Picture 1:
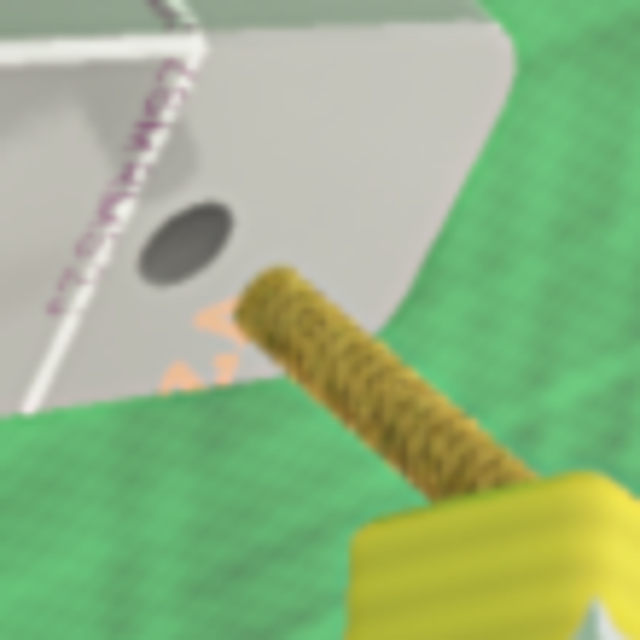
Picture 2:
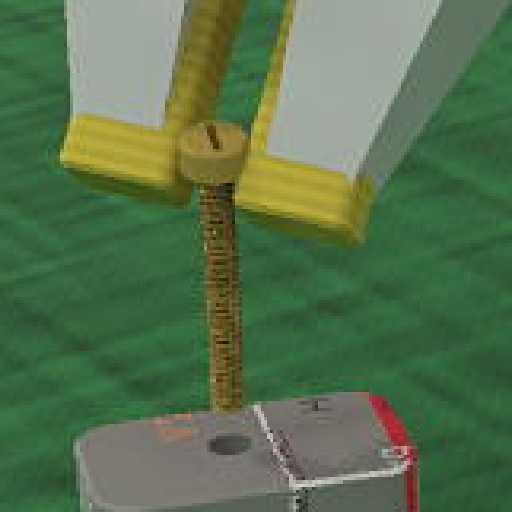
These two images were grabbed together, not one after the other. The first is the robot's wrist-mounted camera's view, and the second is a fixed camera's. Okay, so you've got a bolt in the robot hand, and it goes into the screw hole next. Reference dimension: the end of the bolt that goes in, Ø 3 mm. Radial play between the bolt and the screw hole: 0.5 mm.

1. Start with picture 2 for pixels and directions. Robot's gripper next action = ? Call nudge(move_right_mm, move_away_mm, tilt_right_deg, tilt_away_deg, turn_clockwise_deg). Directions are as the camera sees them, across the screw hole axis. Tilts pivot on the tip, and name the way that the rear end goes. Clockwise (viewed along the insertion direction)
nudge(-0.1, 1.3, -1, 11, 0)
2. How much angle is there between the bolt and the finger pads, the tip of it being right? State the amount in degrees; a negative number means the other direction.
+5
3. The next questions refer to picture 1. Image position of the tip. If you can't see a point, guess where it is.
(264, 298)
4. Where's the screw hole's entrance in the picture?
(186, 244)
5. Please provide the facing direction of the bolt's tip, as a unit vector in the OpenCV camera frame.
[-0.67, -0.37, 0.64]
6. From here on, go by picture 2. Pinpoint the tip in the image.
(228, 405)
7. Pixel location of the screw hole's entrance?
(230, 444)
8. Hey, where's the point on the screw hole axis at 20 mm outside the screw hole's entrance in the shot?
(214, 234)
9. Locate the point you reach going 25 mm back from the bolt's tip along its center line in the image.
(214, 162)
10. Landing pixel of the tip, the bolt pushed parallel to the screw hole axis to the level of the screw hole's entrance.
(232, 451)
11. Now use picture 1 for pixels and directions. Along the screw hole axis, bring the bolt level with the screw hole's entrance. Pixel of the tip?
(201, 215)
